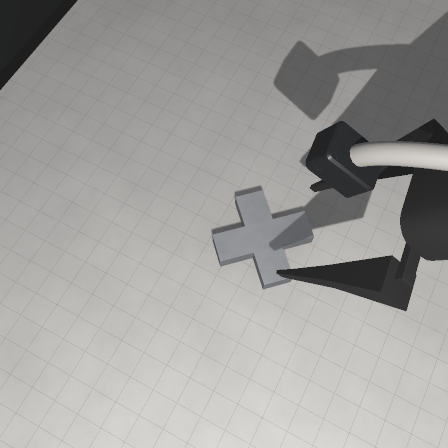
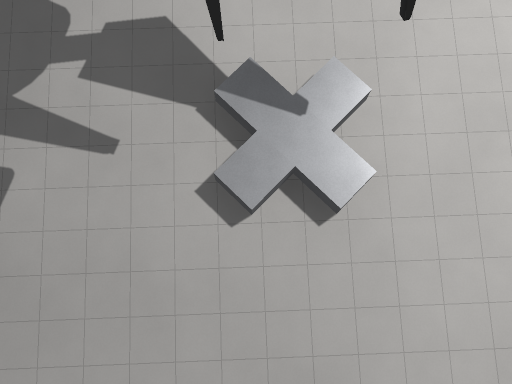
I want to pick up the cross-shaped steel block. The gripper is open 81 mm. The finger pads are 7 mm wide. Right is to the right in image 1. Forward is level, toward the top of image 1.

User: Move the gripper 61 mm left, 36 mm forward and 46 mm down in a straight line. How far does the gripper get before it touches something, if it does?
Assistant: All the way
